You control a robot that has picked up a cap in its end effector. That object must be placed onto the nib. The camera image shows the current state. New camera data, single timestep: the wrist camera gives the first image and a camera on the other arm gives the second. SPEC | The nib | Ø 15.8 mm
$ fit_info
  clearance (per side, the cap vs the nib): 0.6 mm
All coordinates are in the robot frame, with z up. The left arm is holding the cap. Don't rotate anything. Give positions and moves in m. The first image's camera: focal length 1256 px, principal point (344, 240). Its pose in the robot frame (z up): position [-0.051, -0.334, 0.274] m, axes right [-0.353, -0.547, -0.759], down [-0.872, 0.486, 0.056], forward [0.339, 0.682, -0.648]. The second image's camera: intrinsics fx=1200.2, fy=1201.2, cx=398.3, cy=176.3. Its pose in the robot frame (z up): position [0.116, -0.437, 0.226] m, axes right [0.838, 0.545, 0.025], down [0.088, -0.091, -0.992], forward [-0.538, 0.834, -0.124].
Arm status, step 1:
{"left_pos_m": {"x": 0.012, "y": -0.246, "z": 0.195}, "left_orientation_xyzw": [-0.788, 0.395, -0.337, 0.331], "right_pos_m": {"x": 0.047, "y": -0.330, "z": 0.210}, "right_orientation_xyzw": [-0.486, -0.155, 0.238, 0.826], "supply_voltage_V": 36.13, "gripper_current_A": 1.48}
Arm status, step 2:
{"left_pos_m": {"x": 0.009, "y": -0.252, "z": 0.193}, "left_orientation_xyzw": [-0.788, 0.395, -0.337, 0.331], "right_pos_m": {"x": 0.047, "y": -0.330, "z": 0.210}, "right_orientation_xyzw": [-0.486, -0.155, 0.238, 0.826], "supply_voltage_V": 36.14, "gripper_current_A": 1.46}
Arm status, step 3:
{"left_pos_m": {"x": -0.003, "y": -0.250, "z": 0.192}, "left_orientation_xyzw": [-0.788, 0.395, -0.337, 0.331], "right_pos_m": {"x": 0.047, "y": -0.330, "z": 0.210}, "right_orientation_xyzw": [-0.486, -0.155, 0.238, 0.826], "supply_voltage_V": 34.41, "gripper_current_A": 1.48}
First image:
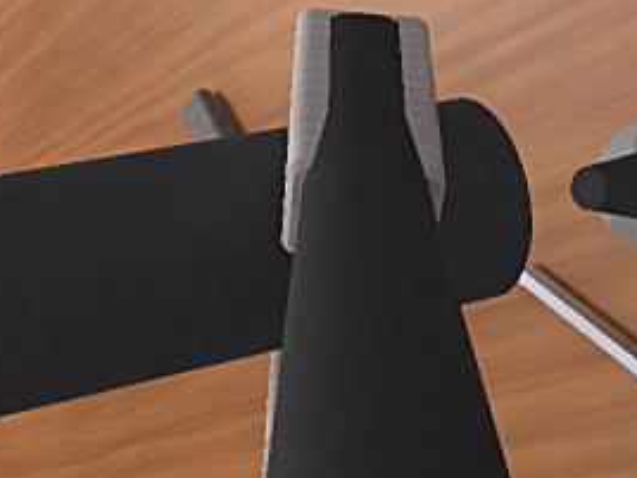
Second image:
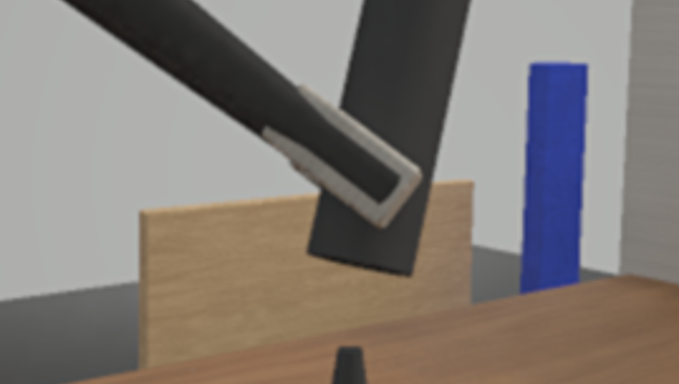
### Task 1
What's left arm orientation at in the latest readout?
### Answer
[-0.788, 0.395, -0.337, 0.331]

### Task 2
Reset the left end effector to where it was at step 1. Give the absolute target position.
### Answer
{"x": 0.012, "y": -0.246, "z": 0.195}

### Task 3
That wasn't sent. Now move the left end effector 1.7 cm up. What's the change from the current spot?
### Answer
{"x": 0.000, "y": 0.000, "z": 0.017}
